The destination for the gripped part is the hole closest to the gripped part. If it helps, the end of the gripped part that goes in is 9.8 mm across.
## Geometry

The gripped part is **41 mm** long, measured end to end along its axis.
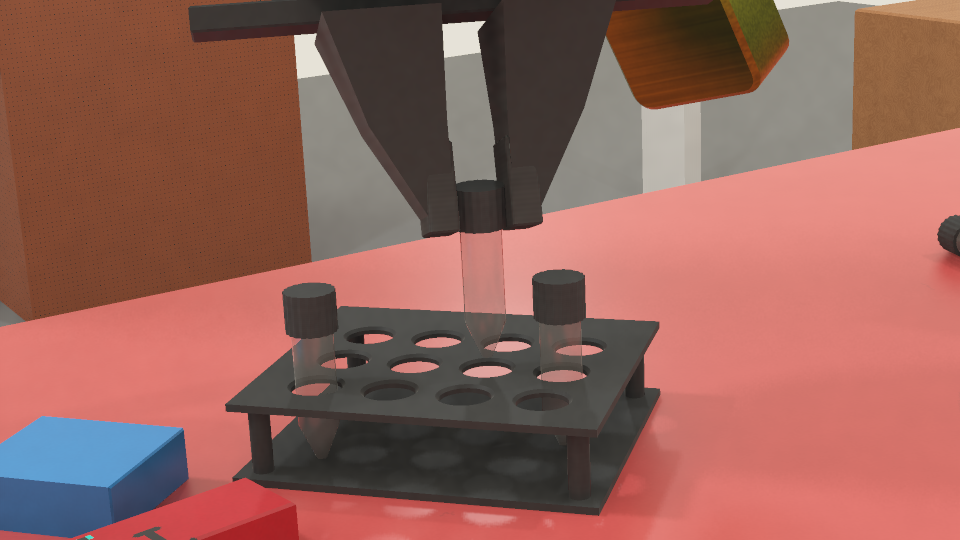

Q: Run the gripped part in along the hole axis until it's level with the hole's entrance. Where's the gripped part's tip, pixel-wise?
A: (488, 368)
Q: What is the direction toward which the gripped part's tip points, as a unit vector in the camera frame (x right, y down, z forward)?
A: [0.05, 0.96, 0.28]
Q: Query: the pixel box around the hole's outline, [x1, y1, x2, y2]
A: [461, 358, 512, 376]
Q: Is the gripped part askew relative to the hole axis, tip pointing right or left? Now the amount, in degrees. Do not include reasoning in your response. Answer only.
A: 0 degrees
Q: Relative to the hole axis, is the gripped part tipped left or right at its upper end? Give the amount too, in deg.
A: 0 degrees
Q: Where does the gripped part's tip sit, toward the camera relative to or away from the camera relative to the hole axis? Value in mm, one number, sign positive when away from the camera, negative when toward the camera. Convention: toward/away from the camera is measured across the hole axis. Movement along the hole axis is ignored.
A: -1
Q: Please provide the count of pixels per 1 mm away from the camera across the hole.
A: 1.4
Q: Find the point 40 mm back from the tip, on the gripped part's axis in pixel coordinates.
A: (478, 191)
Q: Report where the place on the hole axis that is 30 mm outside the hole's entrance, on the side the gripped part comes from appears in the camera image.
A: (481, 245)
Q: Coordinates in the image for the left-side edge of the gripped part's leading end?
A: (482, 356)
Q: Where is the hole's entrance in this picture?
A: (487, 367)
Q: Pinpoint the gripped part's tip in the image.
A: (487, 356)
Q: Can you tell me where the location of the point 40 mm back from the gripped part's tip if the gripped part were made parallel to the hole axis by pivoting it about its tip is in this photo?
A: (479, 191)
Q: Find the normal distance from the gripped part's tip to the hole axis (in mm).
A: 1 mm
